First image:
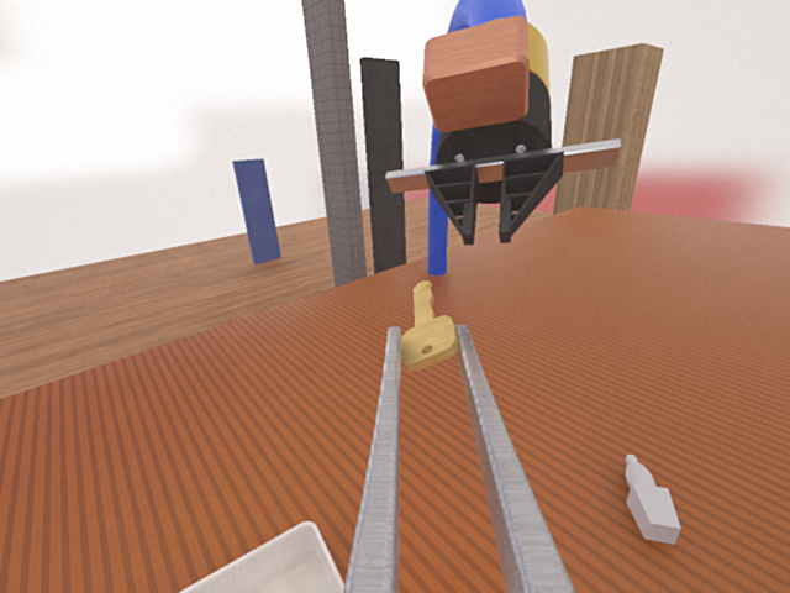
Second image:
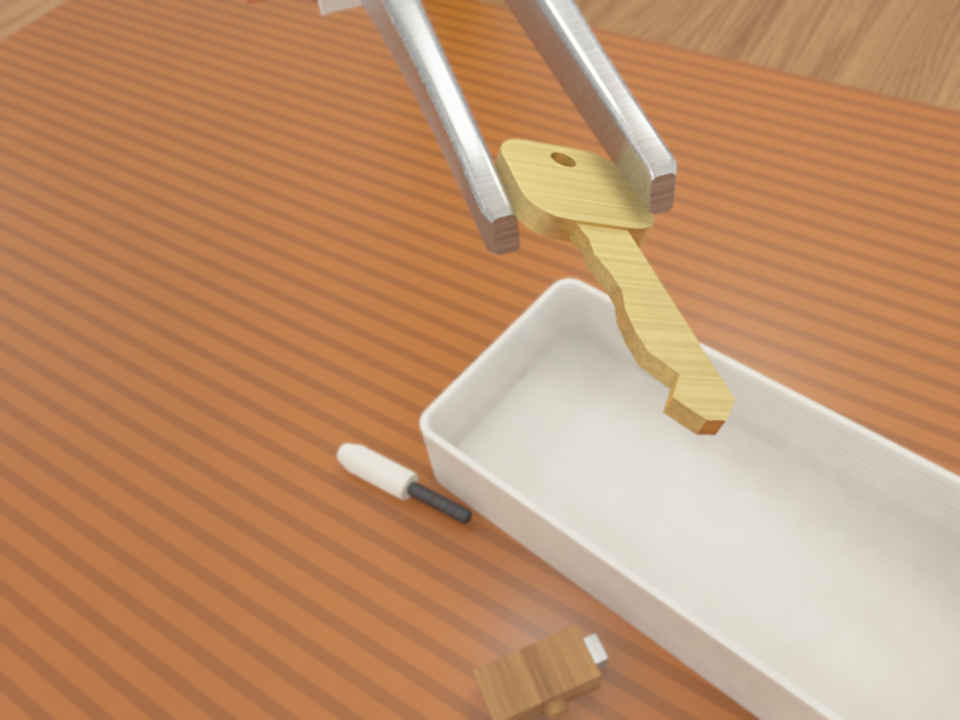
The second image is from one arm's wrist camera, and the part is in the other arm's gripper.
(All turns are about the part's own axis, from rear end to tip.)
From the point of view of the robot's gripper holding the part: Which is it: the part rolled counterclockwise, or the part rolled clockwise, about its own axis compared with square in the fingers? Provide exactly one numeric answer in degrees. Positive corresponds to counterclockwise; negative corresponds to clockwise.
26
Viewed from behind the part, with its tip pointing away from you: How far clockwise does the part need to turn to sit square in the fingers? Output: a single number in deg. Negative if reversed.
26
